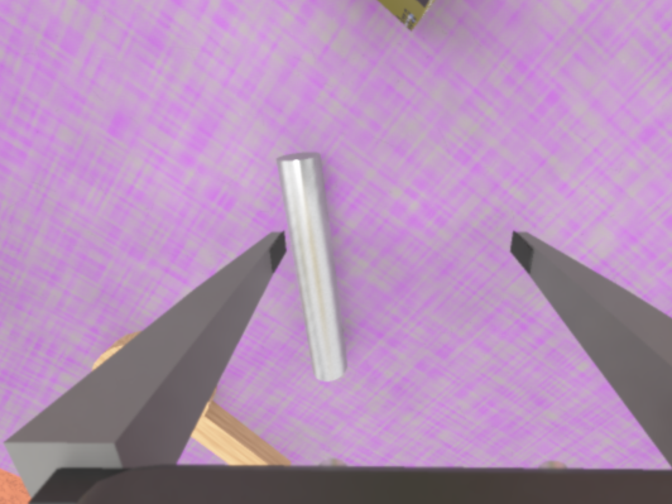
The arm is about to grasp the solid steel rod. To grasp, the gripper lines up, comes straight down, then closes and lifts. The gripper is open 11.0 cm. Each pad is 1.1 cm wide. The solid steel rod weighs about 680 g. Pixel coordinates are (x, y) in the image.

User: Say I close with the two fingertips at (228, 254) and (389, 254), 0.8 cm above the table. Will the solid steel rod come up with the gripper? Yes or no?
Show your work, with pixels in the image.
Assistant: Way in: clear.
The fingers overlap it by 1.8 cm from their tips.
Width at the pads: 2.7 cm
Once gripped, the pads press on it about 5° from head-on.
Weight: about 680 g
Center of mass: (316, 273), 1.2 cm horizontally from the middle of where it's gripped
The pads can hold that.
Answer: Yes
